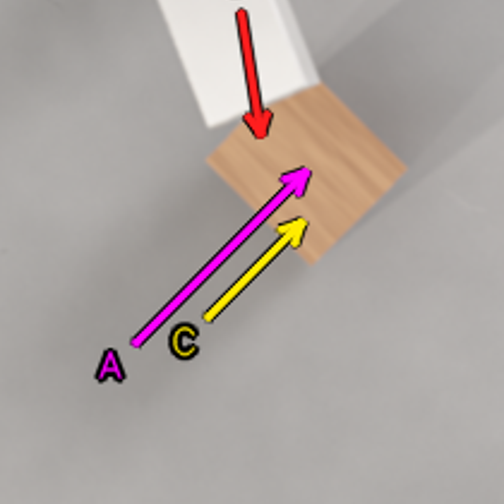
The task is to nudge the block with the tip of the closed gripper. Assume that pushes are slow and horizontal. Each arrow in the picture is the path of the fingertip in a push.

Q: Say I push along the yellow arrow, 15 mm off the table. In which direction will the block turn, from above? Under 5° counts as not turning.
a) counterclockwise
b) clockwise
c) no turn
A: a
